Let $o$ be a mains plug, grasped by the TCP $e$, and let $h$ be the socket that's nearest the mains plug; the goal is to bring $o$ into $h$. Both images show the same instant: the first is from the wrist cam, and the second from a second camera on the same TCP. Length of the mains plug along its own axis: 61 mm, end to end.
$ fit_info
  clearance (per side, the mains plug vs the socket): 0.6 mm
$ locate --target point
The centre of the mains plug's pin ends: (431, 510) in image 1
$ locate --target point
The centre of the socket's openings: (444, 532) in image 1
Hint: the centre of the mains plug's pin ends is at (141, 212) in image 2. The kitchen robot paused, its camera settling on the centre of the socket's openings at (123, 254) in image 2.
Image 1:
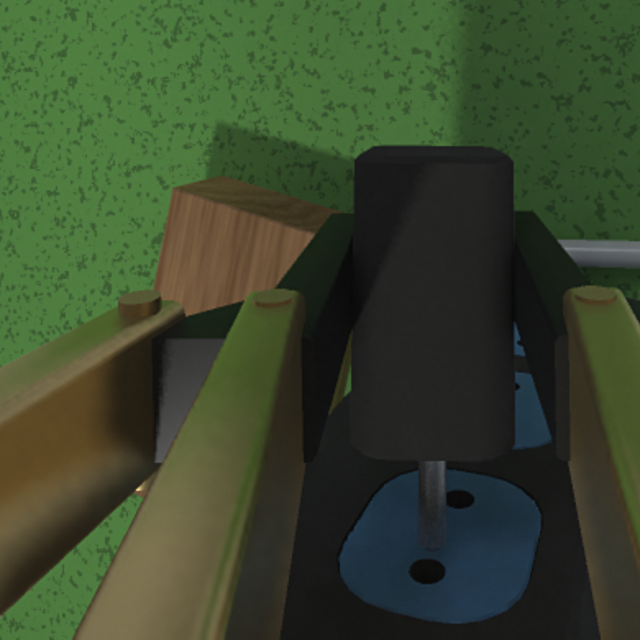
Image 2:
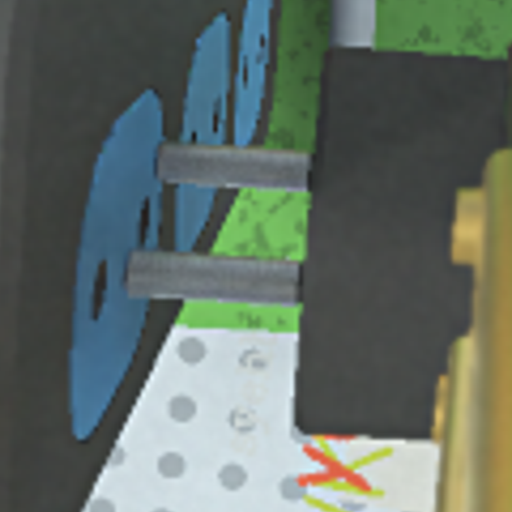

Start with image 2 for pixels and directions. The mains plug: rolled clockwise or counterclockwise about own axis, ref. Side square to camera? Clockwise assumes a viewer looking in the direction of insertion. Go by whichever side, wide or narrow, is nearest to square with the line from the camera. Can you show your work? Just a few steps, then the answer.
Across its tip, its midline runs from (141, 230) to (141, 195)
Square to the camera, that would run from (139, 234) to (143, 191)
So it's rolled about 35° counterclockwise
=> Counterclockwise

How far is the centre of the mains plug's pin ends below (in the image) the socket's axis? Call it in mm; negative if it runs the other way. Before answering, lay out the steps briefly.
Tip at (141, 212), socket at (123, 254)
Gap along the axis ≈ 0.9 mm
Pushed straight in, it lands at (133, 212)
Its miss has a component of 43.0 px toward the top of the picture
Scale that way ≈ 10.33 px/mm
Offset = 43.0 / 10.33 = 4.2 mm
=> -4.2

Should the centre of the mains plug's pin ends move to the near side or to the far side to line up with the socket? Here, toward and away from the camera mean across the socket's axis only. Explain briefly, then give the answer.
Image 2: tip at (141, 212), socket at (123, 254)
Image 1: tip at (431, 510), socket at (444, 532)
Let g be the gap along the axis, d the offset away from image 2's camera, and s the offset downward in image 2
s ≈ -4.2 mm
In image 2 it looks 1.2 mm out along the axis: 0.98 g + 0.19 d = 1.2
In image 1 it looks -2.1 mm across the axis (right is positive): 0.58 d + 0.81 s = -2.1
Solving: g = 0.8 mm, d = 2.2 mm
=> Near side

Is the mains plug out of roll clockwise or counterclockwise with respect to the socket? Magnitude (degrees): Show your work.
Across its tip, its midline runs from (141, 230) to (141, 195)
Matched to the socket, that would run from (140, 233) to (142, 192)
So it's rolled about 17° counterclockwise
=> 17° counterclockwise

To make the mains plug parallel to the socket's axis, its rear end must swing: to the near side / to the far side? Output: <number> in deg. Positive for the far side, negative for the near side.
-3

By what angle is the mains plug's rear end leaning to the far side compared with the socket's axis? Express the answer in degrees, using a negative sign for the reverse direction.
3

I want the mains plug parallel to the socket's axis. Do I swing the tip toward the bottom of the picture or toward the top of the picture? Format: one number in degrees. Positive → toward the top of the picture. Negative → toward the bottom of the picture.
2

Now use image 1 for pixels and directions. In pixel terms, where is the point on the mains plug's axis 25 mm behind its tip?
(432, 358)

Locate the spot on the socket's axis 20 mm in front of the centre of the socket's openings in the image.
(443, 408)

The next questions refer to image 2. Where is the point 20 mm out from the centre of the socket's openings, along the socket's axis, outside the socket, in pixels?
(327, 274)

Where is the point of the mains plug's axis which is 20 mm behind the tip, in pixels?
(342, 226)

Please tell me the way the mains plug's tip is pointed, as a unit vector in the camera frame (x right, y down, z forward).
[-0.99, -0.08, -0.06]

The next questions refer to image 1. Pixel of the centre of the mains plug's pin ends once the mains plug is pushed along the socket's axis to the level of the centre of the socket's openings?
(431, 516)

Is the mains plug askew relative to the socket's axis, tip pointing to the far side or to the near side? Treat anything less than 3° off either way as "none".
Near side

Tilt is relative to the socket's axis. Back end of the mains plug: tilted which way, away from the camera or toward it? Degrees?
Away from the camera, 4°
